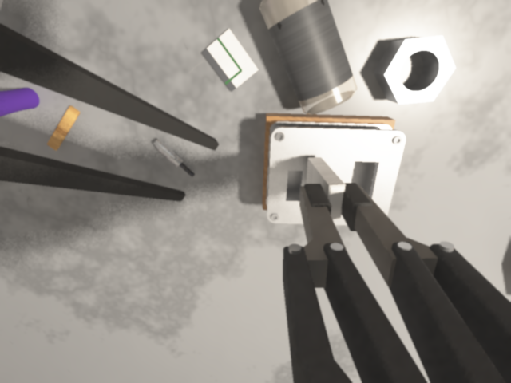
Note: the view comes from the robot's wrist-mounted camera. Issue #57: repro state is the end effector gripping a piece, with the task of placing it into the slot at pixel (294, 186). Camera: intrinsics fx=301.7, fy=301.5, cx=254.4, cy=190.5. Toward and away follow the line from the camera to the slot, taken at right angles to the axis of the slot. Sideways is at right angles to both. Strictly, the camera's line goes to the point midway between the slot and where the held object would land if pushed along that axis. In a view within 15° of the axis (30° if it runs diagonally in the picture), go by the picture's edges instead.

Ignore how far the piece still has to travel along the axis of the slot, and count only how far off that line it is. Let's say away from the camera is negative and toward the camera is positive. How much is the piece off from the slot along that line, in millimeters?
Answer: +6.5 mm
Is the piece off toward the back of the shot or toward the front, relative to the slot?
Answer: Toward the front
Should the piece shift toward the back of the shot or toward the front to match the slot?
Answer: Toward the back
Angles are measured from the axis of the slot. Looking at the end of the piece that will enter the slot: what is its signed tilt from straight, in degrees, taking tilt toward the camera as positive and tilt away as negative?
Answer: 6°
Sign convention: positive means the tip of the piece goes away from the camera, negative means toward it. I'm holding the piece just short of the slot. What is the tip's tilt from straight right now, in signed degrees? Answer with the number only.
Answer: -6
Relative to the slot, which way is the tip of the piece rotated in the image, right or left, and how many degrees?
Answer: Left, 6 degrees
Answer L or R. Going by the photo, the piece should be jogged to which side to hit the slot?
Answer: L
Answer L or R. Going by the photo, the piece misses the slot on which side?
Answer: R
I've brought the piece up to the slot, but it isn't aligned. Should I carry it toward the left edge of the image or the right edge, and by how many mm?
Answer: The left edge, 14.7 mm
